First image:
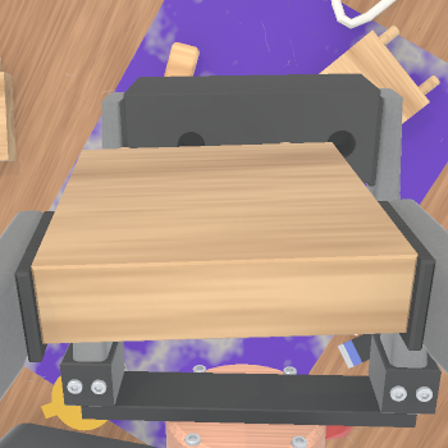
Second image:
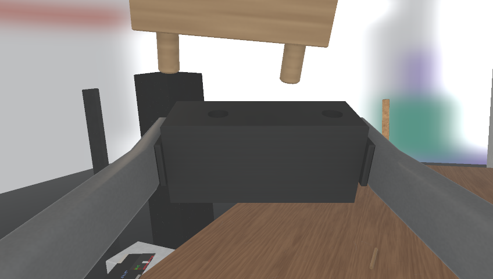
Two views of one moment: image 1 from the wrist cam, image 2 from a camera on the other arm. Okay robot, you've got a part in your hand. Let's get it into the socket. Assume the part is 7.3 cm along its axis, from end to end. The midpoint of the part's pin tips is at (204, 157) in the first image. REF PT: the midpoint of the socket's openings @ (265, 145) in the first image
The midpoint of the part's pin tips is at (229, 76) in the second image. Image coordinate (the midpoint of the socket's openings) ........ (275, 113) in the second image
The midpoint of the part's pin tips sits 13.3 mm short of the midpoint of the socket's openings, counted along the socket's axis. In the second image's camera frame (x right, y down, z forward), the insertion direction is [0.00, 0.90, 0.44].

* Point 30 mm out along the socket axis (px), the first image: (270, 177)
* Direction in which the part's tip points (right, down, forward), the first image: [-0.01, -0.44, 0.90]
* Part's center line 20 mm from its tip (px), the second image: (233, 12)
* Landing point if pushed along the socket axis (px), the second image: (230, 113)
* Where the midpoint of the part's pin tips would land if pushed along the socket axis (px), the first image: (207, 144)
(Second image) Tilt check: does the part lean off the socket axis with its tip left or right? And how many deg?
Left, 5 degrees
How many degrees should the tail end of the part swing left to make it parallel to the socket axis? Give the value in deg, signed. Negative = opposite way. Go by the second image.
+5
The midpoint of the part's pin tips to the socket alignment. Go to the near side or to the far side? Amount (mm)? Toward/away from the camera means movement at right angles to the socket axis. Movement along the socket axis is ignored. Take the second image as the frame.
0.0 mm
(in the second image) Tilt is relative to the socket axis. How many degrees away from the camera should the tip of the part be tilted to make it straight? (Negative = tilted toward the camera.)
-2°
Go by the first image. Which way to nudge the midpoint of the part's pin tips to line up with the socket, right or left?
Right
